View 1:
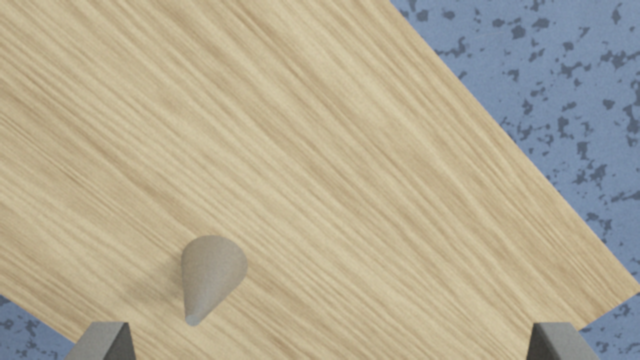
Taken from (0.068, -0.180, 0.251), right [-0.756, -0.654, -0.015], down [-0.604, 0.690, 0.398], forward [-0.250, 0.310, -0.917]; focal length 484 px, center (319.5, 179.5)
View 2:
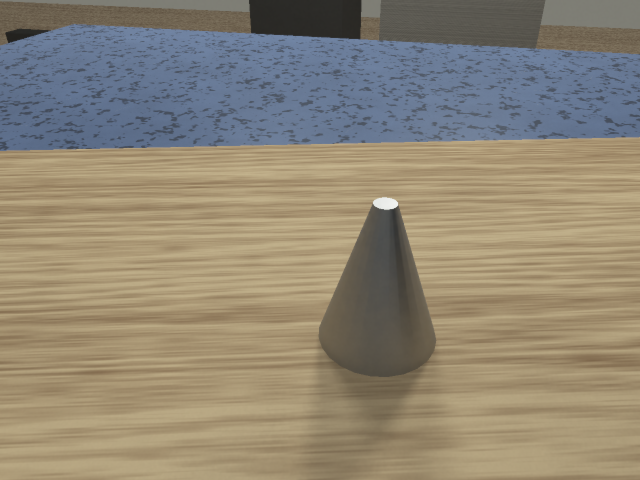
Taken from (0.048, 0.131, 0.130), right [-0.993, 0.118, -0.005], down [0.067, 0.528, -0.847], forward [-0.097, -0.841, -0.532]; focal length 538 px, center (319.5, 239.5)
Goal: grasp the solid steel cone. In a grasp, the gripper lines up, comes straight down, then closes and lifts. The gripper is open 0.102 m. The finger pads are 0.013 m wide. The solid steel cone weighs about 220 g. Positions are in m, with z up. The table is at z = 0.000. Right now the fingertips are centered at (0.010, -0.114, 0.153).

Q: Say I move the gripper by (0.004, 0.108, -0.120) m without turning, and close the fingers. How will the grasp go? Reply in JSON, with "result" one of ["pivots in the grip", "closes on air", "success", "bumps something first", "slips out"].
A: {"result": "success"}

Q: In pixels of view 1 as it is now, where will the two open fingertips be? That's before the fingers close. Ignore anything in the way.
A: (103, 299) and (286, 299)

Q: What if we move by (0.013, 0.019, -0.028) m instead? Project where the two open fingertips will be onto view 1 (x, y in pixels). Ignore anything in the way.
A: (100, 293) and (420, 293)

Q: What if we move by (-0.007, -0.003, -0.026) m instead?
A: (190, 289) and (520, 289)
